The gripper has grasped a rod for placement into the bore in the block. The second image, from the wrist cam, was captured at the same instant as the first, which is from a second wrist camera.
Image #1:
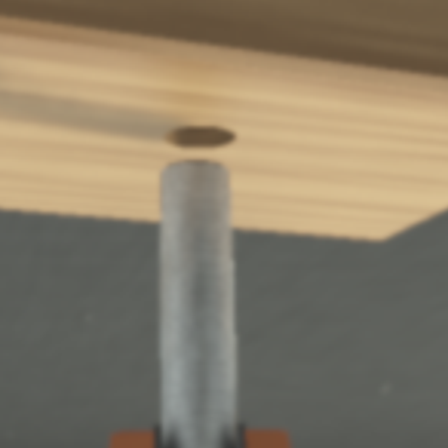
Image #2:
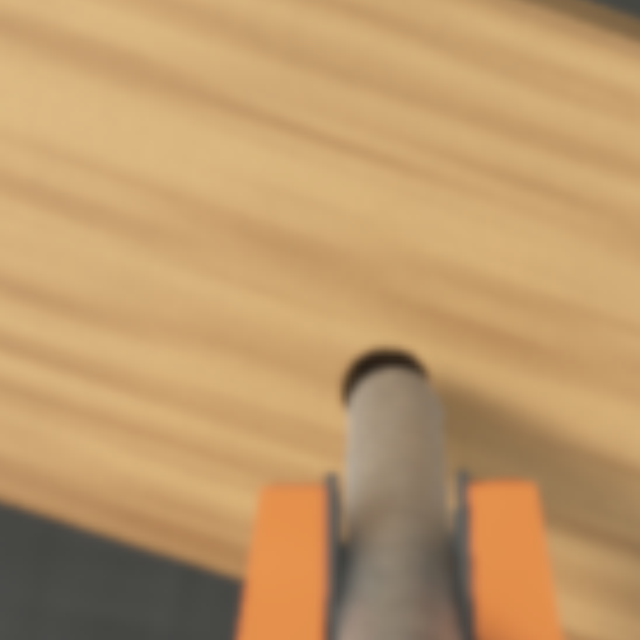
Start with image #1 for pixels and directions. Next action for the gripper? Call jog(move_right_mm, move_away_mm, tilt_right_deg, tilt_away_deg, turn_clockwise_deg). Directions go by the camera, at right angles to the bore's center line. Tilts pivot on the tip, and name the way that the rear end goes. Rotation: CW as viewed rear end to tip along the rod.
jog(0.6, 0.5, 0, 0, 0)
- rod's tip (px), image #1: (195, 169)
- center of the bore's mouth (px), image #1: (200, 137)
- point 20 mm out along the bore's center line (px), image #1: (203, 322)
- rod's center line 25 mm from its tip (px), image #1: (198, 404)
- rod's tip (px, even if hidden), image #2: (394, 411)
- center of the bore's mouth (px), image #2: (387, 391)
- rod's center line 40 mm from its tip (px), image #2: (399, 617)
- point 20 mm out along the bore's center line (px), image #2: (388, 475)
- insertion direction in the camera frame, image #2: [0.00, -0.28, 0.96]
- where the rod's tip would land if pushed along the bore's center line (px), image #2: (394, 397)
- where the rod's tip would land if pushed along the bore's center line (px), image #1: (194, 136)

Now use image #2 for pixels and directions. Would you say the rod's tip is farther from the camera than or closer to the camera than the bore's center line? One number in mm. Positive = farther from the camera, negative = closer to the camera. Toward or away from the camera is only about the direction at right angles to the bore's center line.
0.5

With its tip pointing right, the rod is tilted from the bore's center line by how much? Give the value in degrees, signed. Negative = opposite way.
0
